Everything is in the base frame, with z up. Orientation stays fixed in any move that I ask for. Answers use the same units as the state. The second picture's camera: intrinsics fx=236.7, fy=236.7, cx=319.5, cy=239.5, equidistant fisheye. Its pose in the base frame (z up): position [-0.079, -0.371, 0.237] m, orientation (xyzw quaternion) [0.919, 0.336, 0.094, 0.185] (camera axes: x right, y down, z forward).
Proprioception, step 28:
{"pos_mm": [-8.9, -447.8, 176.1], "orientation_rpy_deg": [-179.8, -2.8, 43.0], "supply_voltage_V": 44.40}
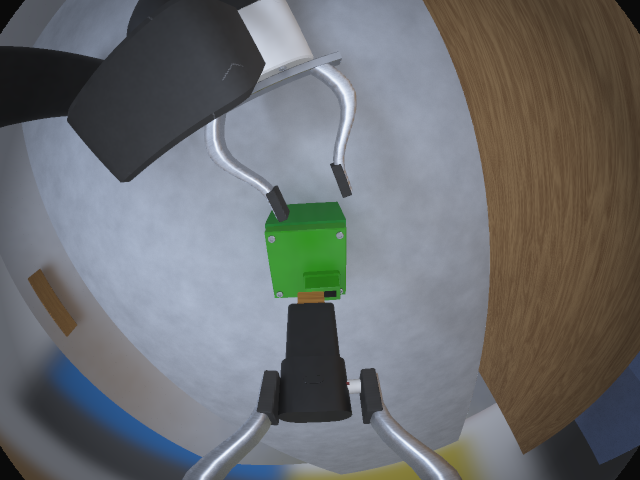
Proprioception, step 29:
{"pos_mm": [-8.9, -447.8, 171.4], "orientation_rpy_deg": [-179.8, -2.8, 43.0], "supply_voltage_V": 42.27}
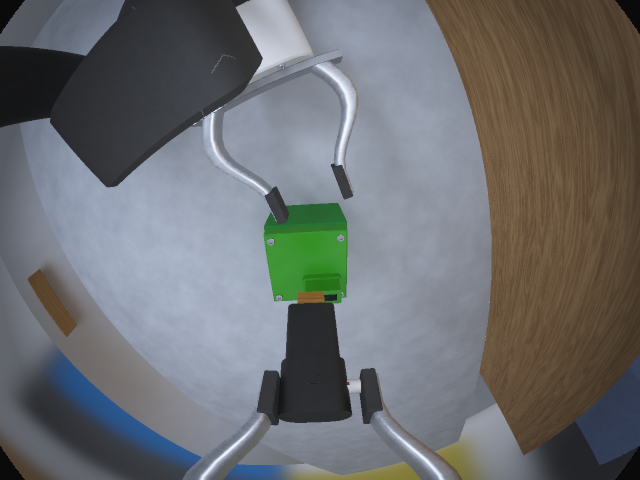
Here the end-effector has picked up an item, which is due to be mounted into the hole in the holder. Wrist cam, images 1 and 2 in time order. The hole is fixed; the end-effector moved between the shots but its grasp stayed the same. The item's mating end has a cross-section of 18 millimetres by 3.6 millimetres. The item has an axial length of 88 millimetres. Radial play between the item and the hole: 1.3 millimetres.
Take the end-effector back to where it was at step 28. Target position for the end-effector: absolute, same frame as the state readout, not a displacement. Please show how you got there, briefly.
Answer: Now at [-8.9, -447.8, 171.4]
Move by [0.0, 0.0, 4.7]
x: -8.9 + 0.0 = -8.9
y: -447.8 + 0.0 = -447.8
z: 171.4 + 4.7 = 176.1
Final answer: [-8.9, -447.8, 176.1]
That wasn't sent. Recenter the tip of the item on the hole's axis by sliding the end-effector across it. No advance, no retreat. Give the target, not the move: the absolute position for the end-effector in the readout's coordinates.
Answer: [5.9, -450.4, 171.4]
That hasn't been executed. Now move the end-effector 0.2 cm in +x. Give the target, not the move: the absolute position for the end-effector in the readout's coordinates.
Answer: [-6.9, -447.8, 171.4]
